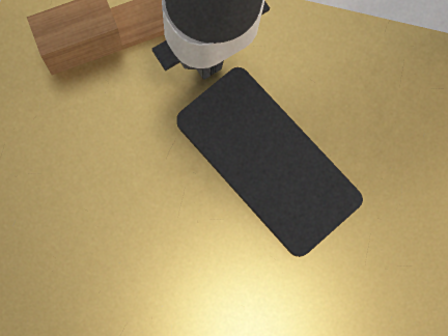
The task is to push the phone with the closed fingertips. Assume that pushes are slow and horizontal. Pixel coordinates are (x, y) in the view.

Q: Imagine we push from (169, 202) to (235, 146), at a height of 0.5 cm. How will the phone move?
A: It slides, and turns clockwise by about 20° (seen from above).
